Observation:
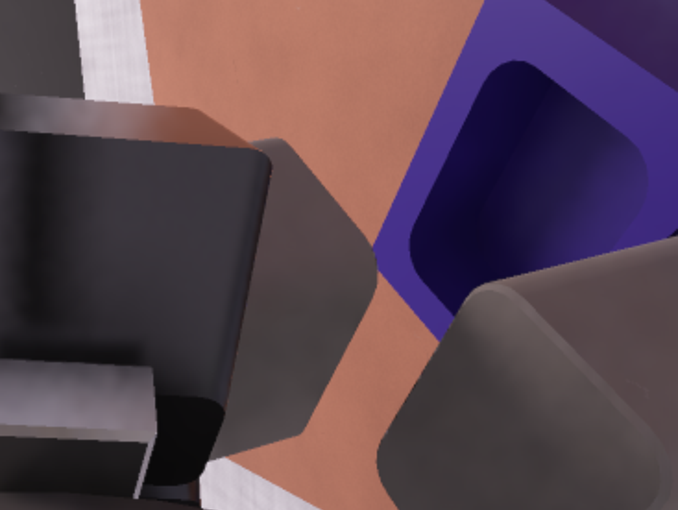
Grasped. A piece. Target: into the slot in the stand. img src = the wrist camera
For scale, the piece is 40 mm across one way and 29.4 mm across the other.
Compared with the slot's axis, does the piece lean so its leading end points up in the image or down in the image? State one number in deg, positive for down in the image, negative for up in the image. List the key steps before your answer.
Leading end at (286, 293)
10 mm back along its center line: (225, 307)
If it were straight, that would be at (225, 307)
The difference has a component of 0.0 px up in the image
At about 7.02 px/mm, that's 0.0 / 7.02 = 0.0 mm
Its tail end leans asin(0.0 / 10) = 0° that way
Answer: 0
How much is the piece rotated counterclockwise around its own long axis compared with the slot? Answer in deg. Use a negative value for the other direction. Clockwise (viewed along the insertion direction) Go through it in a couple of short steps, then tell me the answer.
Across its leading end, its midline runs from (241, 230) to (336, 366)
Matched to the slot, that would run from (240, 232) to (337, 364)
So it's rolled about 2° clockwise
Answer: -2
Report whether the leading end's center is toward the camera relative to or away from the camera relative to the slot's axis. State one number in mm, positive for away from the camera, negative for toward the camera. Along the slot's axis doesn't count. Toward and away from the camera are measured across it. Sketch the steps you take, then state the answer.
Leading end at (286, 293), slot at (508, 220)
Gap along the axis ≈ 39.3 mm
Pushed straight in, it lands at (496, 245)
Its miss has a component of 16.8 px away from the camera
Scale that way ≈ 4.98 px/mm
Offset = 16.8 / 4.98 = 3.4 mm
Answer: +3.4
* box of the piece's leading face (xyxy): [214, 126, 389, 444]
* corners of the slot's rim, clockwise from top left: (503, 41), (670, 170), (513, 383), (398, 254)
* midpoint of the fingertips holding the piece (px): (45, 307)
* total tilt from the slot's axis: 0°
